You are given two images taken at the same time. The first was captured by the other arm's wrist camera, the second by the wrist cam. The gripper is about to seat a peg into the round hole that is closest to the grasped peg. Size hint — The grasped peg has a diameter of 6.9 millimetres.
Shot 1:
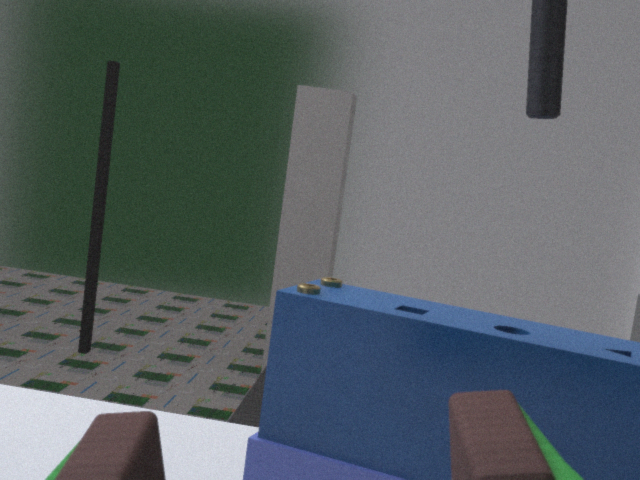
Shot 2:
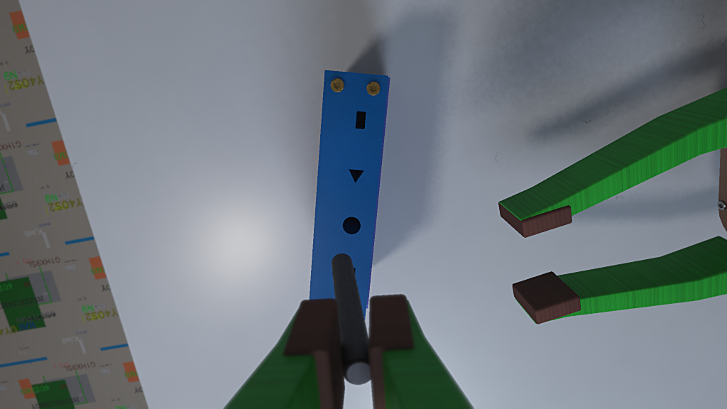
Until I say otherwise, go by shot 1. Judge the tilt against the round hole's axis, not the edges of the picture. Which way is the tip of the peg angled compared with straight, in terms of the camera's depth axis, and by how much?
Away from the camera, 7.7°
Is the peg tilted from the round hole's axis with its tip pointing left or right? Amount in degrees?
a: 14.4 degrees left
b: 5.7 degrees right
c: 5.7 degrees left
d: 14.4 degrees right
b
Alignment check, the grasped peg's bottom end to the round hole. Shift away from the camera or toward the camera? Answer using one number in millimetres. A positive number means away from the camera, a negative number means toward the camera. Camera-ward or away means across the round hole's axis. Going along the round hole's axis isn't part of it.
-1.1
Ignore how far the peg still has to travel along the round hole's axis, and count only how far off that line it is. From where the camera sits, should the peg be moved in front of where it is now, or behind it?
in front
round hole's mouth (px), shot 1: (511, 330)
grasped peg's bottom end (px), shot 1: (542, 118)
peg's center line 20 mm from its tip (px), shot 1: (548, 17)
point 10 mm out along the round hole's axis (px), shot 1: (519, 284)
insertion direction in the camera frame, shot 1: [-0.13, 0.99, 0.11]
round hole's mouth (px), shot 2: (351, 225)
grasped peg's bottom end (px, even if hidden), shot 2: (341, 262)
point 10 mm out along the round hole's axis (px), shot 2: (350, 231)
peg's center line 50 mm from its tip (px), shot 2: (356, 354)
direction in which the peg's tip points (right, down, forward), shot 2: [-0.11, -0.30, 0.95]
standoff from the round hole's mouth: 44.8 mm
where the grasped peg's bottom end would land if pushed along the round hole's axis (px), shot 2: (349, 227)
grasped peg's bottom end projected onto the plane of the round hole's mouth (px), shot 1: (508, 328)
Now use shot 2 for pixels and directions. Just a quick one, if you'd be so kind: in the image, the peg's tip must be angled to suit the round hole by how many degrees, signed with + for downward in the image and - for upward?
+5.4°
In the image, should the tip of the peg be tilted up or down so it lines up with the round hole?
down
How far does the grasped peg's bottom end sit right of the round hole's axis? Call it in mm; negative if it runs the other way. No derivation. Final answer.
-1.0
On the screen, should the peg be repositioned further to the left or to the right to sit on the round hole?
It should be repositioned further to the right.
